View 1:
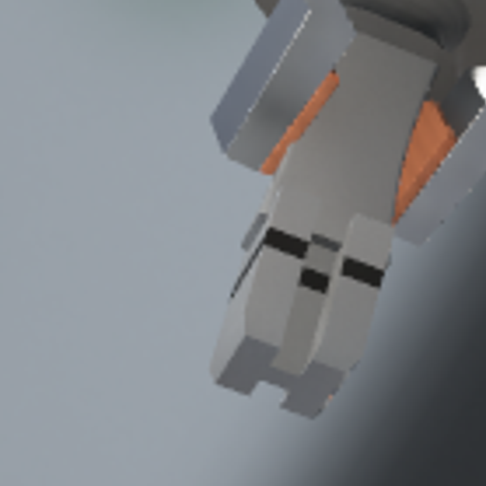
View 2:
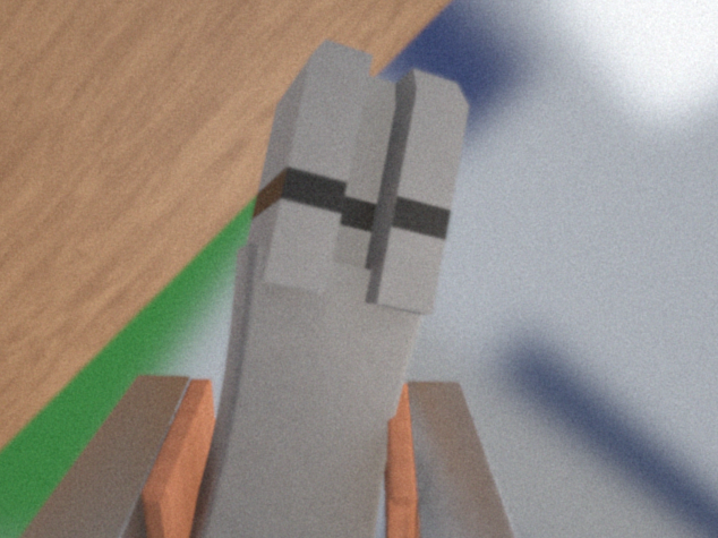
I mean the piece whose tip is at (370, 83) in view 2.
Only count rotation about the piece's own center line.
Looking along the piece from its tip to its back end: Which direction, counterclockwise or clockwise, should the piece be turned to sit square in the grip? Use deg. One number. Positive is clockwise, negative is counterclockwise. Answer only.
+19
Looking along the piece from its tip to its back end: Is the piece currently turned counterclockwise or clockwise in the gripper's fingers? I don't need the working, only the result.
Counterclockwise
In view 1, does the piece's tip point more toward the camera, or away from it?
Toward
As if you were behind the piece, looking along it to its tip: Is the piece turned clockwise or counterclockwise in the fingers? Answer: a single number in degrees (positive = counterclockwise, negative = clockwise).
-19
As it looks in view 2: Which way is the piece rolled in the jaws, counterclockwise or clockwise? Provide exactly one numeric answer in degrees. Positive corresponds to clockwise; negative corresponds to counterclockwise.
+19
